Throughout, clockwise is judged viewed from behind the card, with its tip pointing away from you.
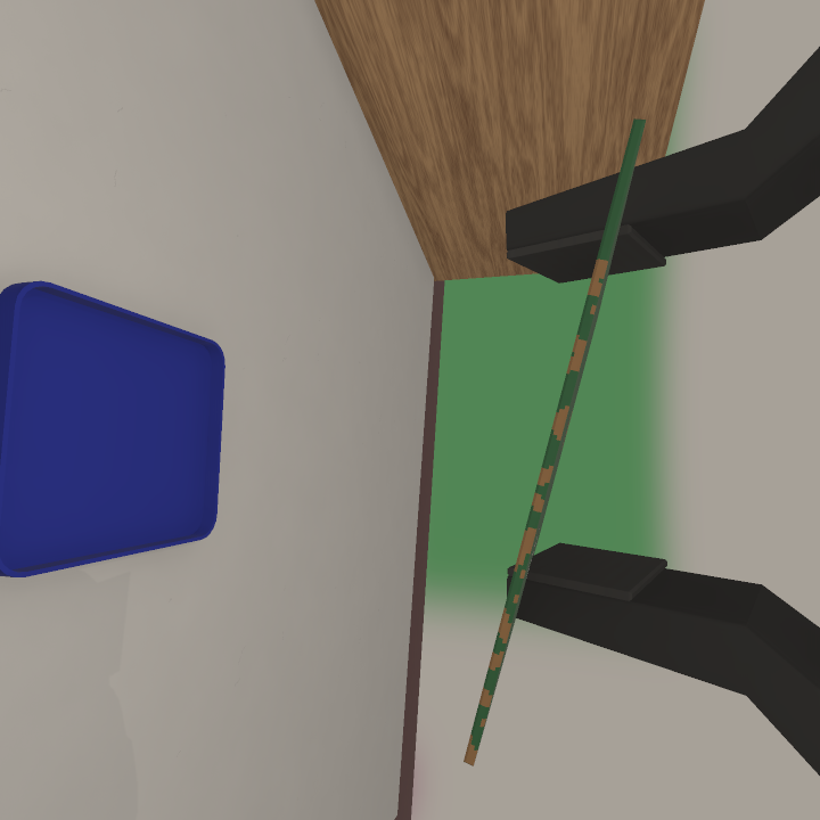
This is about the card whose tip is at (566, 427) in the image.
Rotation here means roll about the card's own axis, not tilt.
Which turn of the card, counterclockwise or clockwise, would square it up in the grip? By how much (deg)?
Counterclockwise, 15°
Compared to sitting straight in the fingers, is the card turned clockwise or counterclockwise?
Clockwise
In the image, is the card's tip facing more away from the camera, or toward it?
Away
